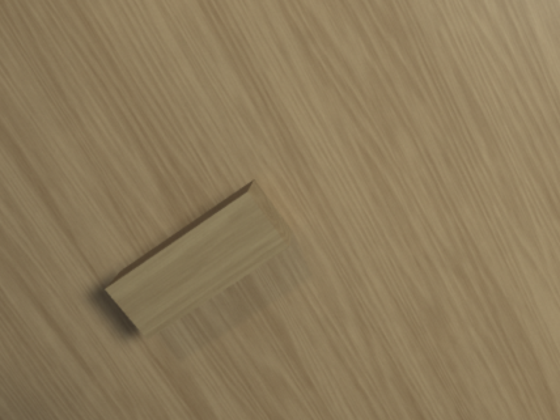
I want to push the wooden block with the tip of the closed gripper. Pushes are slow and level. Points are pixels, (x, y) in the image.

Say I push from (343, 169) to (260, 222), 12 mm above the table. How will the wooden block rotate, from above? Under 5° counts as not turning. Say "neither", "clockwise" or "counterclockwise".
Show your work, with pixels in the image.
In the image, it goes mostly left.
The center of mass is at (200, 259).
The push's line passes through the center of mass.
Pushing left, through the center of mass, slides it with almost no turn.
Answer: neither
